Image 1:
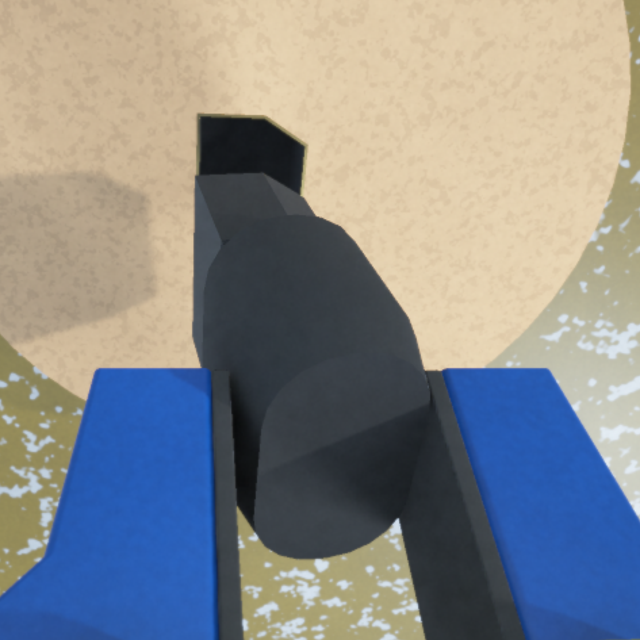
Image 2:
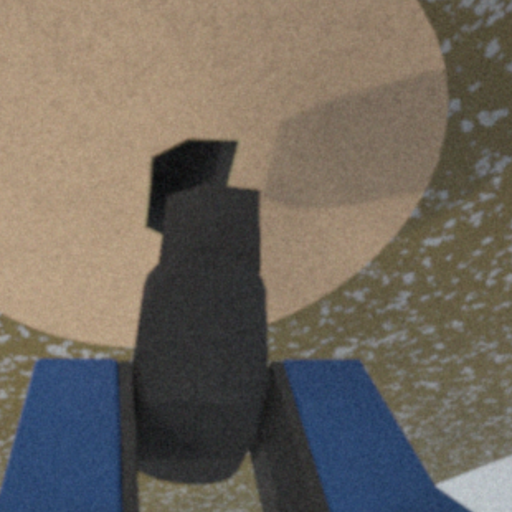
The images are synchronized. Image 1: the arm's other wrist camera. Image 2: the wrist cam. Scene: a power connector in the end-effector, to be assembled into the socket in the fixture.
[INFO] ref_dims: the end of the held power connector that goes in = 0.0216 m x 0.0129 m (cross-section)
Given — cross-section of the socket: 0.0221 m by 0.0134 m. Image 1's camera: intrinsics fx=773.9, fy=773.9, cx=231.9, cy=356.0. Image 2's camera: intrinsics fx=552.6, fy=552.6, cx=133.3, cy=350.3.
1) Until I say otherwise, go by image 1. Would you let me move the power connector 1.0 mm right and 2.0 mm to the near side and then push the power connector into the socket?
No. Swing the power connector's tail end 10 degrees left and 4 degrees to the near side, pivoting on its tip. Then make that move, and slide it straight in.
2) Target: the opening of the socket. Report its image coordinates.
(249, 201)
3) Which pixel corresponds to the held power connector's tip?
(245, 257)
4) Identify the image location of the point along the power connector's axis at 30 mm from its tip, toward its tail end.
(317, 418)
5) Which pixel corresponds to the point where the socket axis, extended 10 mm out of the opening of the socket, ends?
(252, 233)
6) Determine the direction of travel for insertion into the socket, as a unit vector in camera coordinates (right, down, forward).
[-0.02, -0.55, 0.83]
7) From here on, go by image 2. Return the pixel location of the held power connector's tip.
(202, 238)
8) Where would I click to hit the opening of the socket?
(187, 194)
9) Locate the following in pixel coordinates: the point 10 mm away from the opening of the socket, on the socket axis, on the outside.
(194, 237)
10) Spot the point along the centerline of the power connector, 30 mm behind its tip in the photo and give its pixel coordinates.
(191, 403)
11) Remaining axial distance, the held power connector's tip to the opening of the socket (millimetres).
12.2 mm
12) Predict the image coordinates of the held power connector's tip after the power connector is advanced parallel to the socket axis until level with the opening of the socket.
(193, 185)
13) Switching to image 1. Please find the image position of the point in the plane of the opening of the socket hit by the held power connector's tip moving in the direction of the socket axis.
(243, 216)
